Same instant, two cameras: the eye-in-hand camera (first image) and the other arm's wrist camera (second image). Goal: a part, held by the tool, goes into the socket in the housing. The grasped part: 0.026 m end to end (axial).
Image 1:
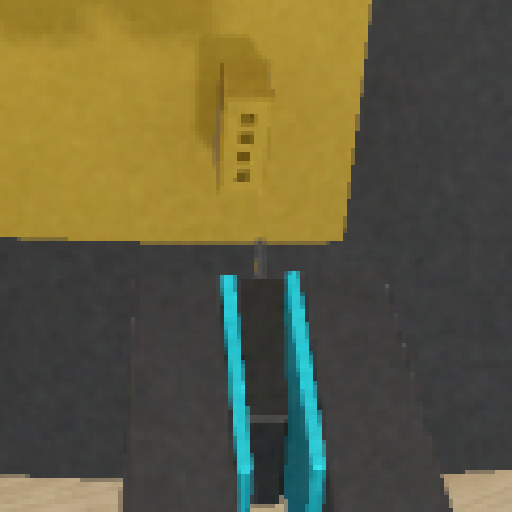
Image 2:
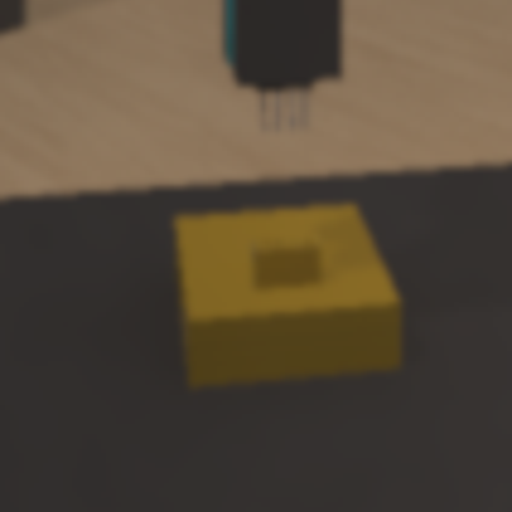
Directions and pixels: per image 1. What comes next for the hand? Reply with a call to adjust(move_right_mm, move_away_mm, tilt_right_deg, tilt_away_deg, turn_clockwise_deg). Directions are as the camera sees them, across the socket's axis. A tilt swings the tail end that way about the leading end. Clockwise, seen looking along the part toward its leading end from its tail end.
adjust(-0.2, -0.1, 2, 0, 3)
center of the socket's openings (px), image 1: (244, 149)
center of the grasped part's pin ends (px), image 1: (258, 271)
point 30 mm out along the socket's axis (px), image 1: (263, 336)
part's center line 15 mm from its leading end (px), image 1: (260, 375)
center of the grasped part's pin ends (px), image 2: (284, 130)
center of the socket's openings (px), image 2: (286, 241)
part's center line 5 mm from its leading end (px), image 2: (284, 102)
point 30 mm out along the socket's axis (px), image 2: (284, 77)
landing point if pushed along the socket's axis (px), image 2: (286, 241)
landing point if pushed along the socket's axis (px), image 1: (246, 149)
